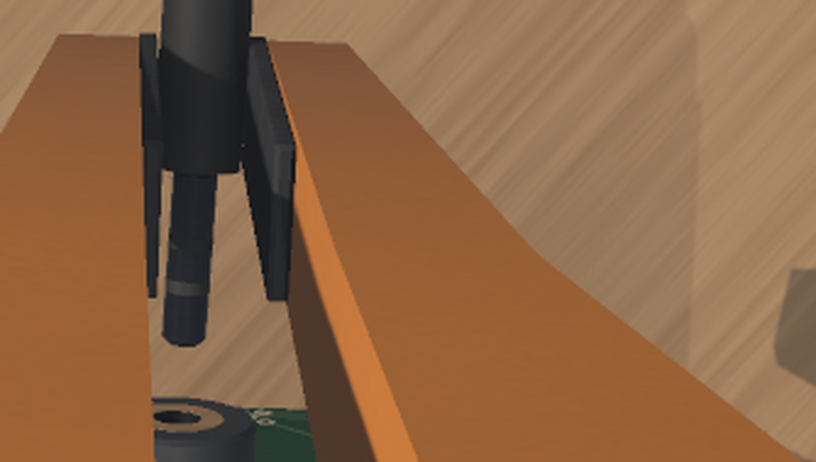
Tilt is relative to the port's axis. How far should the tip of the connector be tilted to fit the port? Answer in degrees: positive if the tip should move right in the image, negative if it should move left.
+2°
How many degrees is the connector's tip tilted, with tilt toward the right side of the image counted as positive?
-2°
